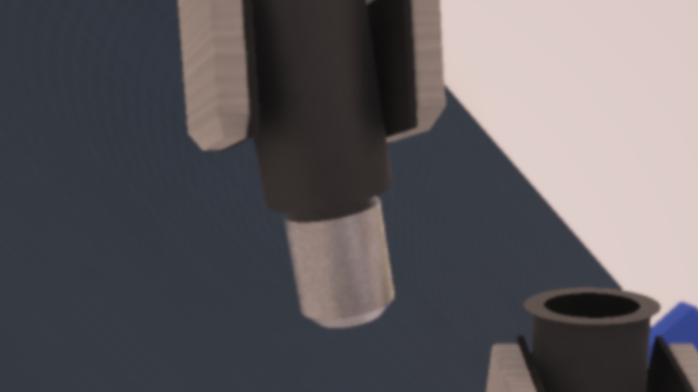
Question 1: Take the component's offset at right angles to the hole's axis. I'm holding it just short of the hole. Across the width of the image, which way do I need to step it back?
To the right.

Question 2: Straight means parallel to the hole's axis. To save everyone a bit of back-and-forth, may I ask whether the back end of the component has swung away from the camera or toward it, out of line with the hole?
Toward

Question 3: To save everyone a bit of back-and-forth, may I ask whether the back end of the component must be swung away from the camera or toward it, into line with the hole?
Away

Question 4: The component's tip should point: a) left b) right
a

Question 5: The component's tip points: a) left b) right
b

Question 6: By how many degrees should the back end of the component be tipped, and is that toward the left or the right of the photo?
7°, toward the right.

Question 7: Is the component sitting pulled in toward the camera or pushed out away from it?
Pulled in toward the camera, 9 mm.
